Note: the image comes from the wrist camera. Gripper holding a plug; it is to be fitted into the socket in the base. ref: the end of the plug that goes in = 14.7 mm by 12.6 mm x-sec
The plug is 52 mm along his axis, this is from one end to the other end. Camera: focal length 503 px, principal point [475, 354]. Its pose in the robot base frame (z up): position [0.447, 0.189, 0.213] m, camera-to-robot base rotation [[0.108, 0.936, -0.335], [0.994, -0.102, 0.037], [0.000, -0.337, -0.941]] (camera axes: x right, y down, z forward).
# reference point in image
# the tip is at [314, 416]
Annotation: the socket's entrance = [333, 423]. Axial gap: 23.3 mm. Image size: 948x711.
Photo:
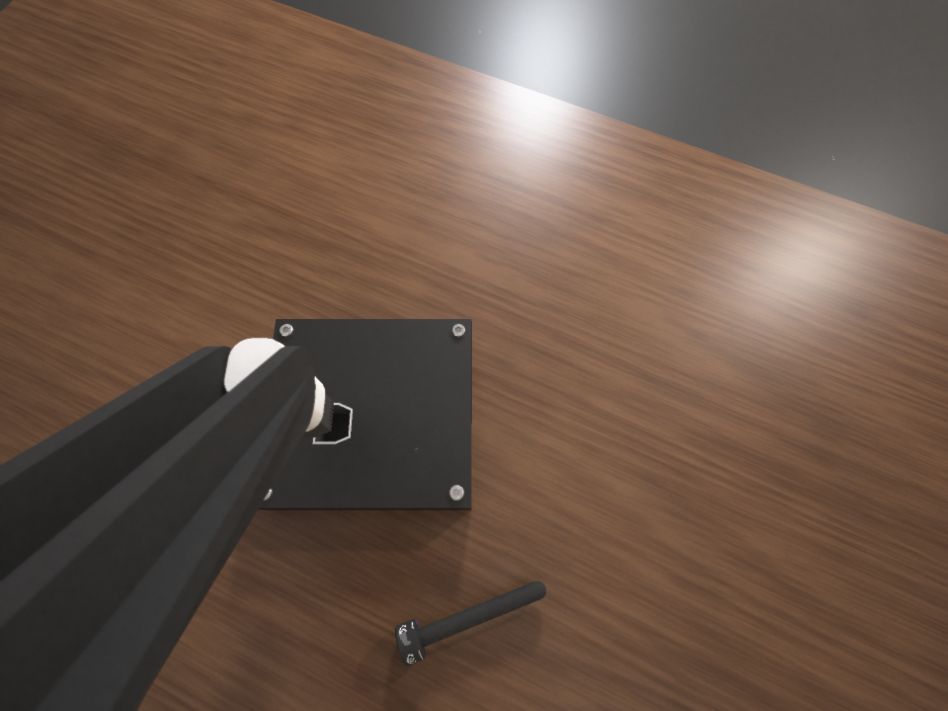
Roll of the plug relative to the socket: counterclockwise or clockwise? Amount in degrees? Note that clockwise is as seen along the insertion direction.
0°

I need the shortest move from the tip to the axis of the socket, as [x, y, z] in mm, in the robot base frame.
[-2.5, 0.3, 0.0]

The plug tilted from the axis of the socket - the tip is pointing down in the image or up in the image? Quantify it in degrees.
down, 1°

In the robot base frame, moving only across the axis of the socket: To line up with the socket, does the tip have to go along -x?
yes

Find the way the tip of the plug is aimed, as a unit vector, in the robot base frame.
[0.02, -0.01, -1.00]

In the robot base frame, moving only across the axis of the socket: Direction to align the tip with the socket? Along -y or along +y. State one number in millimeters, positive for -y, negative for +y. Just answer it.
0

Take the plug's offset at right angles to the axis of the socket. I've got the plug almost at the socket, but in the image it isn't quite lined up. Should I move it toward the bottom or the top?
top

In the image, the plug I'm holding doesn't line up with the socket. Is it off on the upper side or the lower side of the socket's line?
lower

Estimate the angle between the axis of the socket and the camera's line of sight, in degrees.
20°

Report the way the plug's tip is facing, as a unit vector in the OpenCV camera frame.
[0.00, 0.35, 0.94]

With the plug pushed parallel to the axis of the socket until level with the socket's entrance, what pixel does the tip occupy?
[332, 429]

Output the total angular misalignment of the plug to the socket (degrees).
1°
